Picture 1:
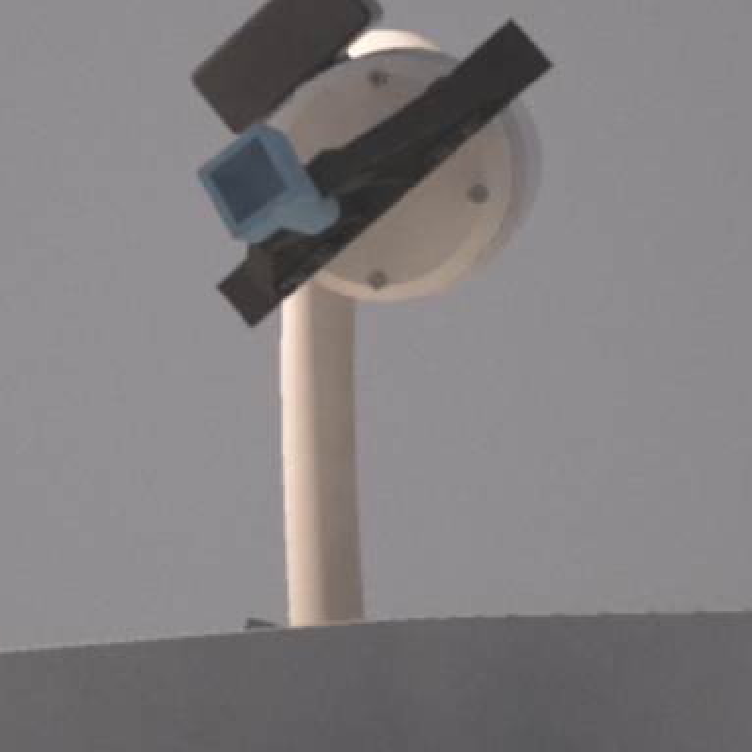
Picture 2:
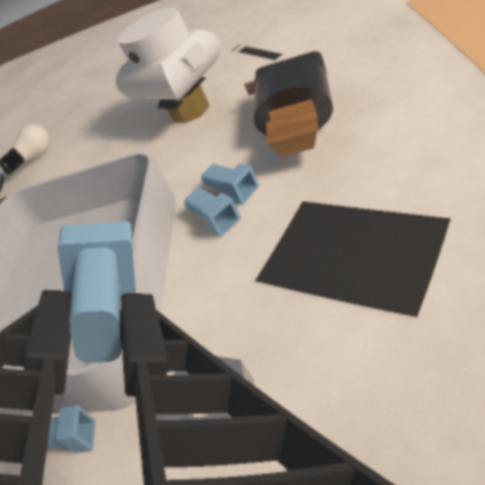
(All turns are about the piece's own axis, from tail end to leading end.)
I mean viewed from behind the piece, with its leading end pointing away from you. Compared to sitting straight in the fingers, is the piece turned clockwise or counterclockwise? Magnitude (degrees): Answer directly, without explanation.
7° counterclockwise
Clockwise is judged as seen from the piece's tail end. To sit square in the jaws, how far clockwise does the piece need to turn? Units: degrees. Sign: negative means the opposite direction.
7
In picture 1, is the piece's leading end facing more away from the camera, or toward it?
toward
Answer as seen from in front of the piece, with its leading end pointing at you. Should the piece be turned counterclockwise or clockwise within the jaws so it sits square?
counterclockwise
